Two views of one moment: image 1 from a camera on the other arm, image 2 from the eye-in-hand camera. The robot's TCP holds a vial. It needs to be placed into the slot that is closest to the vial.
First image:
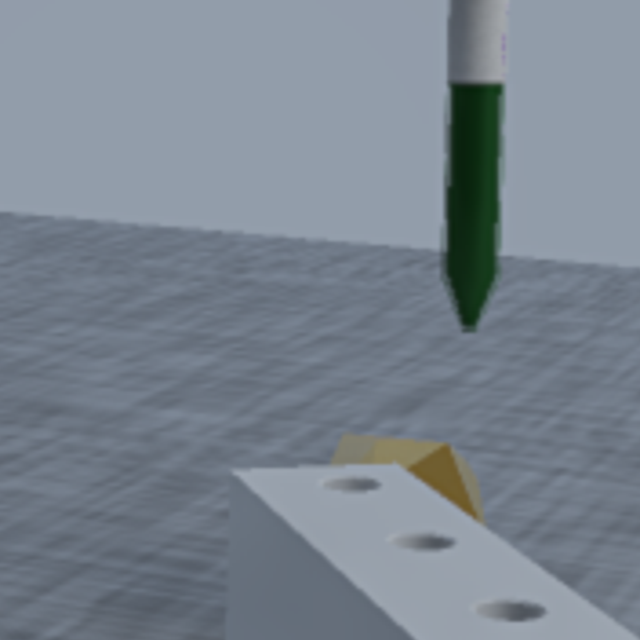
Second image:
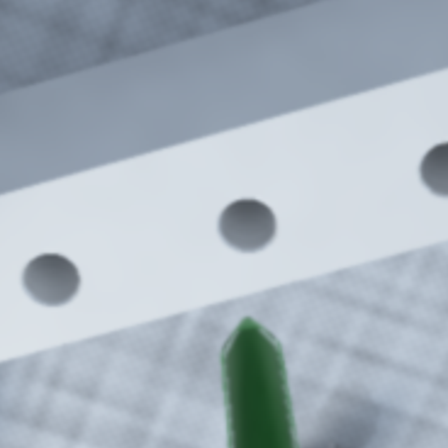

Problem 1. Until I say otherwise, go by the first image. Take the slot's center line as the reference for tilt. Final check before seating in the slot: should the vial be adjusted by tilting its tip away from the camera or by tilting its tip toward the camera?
It should be adjusted by tilting its tip 6° away from the camera.

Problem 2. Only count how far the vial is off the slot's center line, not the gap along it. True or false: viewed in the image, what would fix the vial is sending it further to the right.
True

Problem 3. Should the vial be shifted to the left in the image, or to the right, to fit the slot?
It should be shifted to the right.

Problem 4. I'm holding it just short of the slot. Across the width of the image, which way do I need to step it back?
To the right.

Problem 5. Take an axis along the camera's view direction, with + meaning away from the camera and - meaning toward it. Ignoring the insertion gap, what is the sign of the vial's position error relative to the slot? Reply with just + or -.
+

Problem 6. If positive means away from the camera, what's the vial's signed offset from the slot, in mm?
+0.7 mm

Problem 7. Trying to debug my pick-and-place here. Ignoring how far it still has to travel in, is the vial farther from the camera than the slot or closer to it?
Farther
